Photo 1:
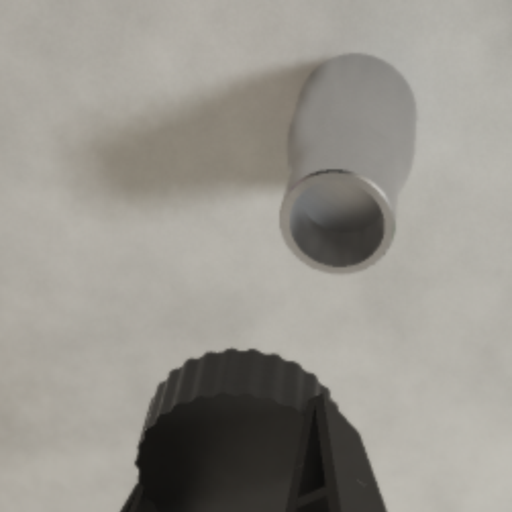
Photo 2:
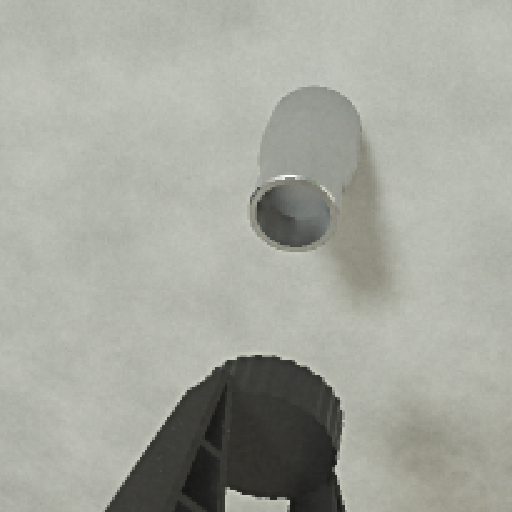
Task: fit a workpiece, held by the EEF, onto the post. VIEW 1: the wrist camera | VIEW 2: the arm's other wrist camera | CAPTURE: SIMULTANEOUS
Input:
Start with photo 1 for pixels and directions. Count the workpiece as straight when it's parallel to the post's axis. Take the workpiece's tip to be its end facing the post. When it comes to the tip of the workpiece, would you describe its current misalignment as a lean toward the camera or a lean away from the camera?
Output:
Away
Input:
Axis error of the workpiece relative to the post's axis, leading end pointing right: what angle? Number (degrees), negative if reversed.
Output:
-4
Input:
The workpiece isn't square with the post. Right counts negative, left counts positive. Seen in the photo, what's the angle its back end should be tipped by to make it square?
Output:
4°
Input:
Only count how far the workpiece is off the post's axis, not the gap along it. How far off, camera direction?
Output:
4.9 mm too far from the camera.
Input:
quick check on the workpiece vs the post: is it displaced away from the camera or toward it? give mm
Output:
away from the camera, 4.9 mm
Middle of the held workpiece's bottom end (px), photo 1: [246, 428]
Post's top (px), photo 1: [337, 225]
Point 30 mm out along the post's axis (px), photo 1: [324, 292]
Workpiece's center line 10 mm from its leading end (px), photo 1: [241, 464]
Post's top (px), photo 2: [292, 216]
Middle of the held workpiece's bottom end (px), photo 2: [270, 412]
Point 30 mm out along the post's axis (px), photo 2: [279, 272]
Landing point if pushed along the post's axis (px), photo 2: [303, 243]
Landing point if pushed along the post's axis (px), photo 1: [295, 233]
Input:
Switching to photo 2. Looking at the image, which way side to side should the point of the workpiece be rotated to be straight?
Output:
Left
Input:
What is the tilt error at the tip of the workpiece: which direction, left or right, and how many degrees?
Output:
Right, 4°
